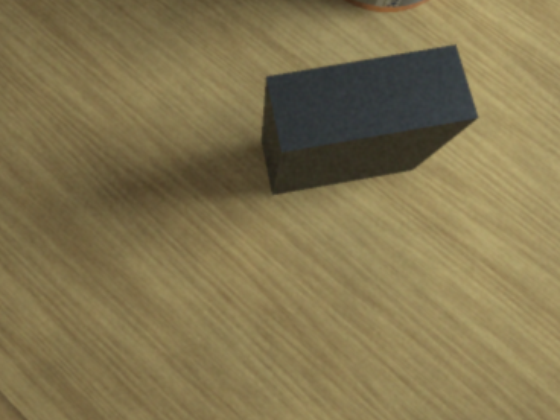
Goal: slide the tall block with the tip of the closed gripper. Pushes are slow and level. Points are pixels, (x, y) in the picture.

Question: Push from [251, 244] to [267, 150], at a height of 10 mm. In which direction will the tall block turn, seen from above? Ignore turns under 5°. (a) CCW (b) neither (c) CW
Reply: c
